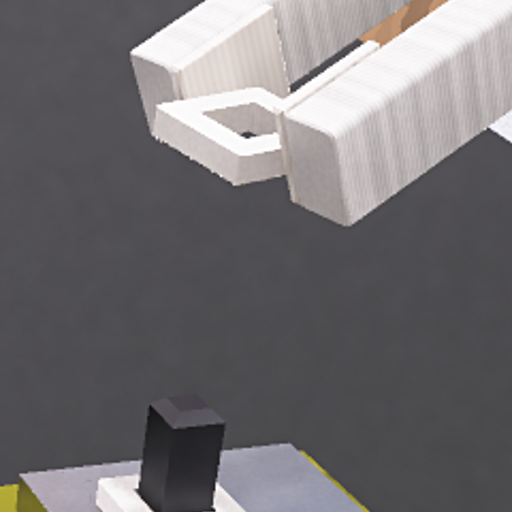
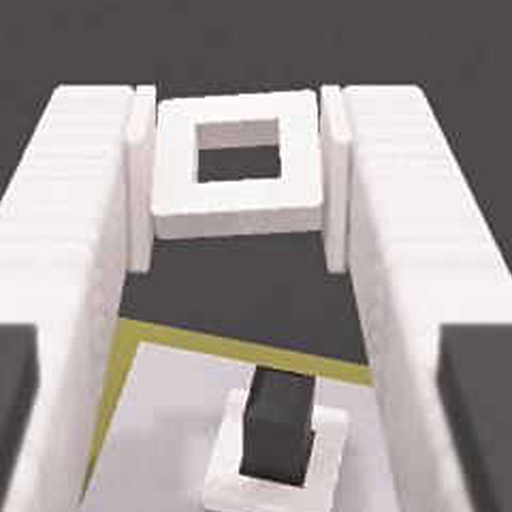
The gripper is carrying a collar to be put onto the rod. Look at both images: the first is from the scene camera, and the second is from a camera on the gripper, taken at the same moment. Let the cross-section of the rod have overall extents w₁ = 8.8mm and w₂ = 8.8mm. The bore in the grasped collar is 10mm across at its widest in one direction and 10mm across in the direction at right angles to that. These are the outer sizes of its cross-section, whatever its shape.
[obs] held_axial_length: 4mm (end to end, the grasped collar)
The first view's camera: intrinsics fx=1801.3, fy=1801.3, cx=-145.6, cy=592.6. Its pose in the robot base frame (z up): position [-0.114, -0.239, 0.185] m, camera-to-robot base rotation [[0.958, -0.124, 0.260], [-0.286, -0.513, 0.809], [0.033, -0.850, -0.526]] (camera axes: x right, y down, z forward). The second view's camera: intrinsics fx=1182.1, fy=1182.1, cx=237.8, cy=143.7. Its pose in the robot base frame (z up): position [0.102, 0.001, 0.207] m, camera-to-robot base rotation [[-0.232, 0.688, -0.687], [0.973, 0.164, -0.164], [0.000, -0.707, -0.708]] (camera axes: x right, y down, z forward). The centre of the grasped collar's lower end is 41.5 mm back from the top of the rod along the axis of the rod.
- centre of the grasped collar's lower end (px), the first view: (244, 149)
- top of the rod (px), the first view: (188, 402)
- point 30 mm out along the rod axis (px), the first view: (215, 214)
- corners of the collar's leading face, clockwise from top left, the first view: (149, 135), (252, 115), (340, 165), (235, 187)
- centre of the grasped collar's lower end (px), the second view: (240, 176)
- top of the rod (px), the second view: (280, 388)
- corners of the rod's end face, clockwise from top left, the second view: (266, 369), (301, 377), (294, 407), (258, 400)
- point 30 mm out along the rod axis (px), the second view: (286, 250)
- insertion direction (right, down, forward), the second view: [0.00, 0.71, 0.71]
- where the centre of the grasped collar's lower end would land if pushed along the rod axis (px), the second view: (239, 378)
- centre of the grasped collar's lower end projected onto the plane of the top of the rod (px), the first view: (204, 419)

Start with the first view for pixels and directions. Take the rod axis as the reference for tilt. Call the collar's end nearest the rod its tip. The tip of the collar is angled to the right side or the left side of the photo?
It is angled to the left side.

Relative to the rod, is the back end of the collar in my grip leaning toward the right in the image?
Yes

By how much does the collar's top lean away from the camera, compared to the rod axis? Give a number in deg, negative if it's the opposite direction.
-5

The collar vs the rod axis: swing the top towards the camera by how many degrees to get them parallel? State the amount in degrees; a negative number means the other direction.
-5

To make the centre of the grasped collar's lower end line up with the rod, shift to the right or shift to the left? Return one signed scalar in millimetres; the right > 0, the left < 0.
-2.6

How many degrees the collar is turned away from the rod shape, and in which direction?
13° counterclockwise

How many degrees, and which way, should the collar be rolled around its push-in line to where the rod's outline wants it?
13° clockwise.

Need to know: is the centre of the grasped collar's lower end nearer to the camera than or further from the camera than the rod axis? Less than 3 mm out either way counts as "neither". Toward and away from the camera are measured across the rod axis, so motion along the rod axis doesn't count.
nearer

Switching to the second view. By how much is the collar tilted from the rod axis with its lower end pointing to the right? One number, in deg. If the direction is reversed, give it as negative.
5
